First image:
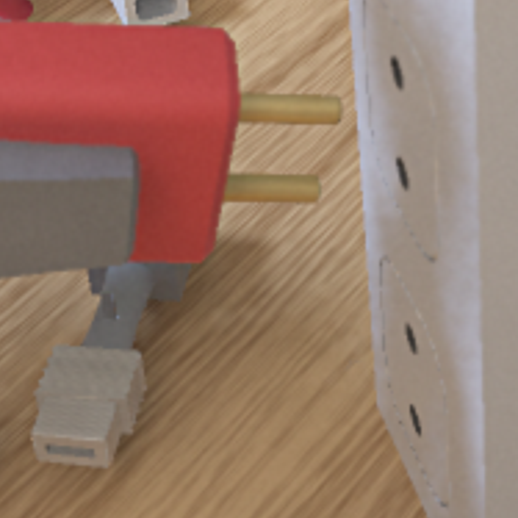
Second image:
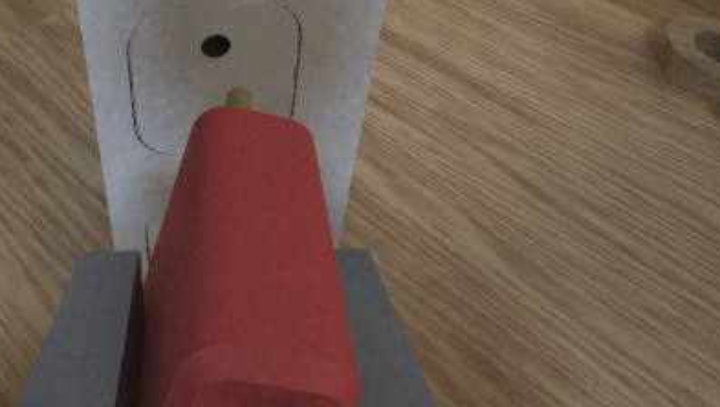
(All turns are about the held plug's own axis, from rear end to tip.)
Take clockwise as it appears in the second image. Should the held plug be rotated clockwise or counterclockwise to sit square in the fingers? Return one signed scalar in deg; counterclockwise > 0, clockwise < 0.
15

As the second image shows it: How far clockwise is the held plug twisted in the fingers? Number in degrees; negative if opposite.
15

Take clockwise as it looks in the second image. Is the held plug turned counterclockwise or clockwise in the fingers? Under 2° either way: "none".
clockwise

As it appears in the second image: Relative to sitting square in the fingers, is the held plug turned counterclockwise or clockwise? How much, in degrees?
15° clockwise
